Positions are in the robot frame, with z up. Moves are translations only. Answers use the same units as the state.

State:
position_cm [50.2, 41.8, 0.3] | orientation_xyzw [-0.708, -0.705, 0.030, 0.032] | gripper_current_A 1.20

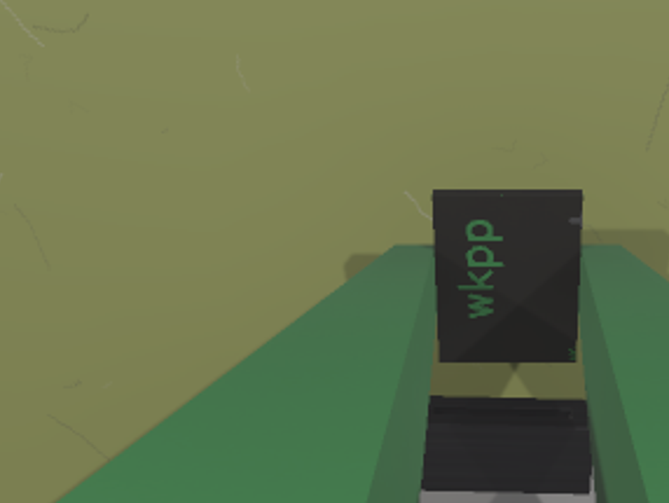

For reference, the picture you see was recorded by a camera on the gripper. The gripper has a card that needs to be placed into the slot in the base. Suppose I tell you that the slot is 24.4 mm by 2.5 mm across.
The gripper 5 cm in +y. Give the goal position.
[50.2, 46.8, 0.3]

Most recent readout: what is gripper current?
1.20 A
